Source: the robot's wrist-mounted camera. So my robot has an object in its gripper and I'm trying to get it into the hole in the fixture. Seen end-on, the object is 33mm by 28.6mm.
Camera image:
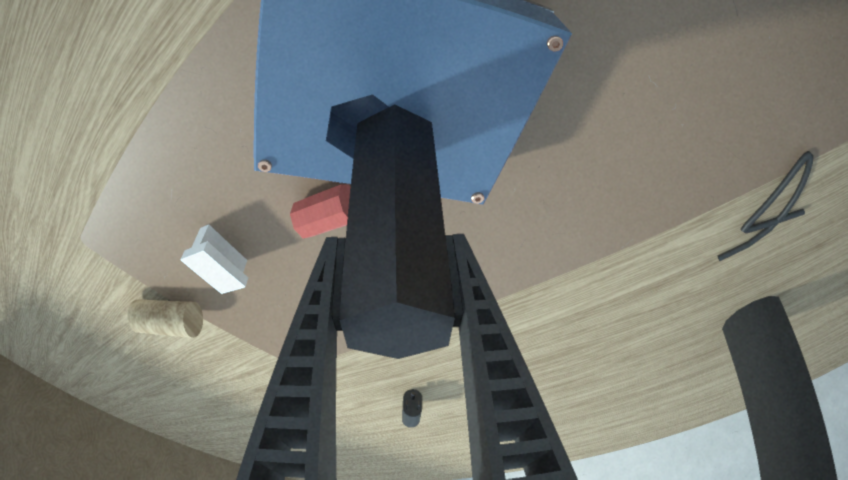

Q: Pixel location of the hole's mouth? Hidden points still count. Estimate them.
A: [364, 129]
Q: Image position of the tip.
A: [394, 139]
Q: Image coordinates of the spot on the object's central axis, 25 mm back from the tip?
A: [395, 181]
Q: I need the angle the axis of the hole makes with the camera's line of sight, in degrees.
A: 35.2
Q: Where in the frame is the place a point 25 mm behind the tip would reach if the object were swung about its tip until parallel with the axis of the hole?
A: [395, 181]
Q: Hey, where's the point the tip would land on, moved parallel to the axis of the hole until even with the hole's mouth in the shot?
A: [394, 136]
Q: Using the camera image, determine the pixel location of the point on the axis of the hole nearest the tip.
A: [364, 132]
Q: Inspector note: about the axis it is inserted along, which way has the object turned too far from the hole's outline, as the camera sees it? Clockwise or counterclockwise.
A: counterclockwise
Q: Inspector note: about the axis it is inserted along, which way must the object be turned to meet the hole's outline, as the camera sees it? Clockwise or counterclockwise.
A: clockwise
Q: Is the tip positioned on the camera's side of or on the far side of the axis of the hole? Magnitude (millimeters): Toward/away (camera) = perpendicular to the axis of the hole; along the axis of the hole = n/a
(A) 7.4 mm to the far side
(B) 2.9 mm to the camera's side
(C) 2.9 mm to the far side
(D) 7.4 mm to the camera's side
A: C
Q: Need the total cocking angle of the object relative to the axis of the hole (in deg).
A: 0.5
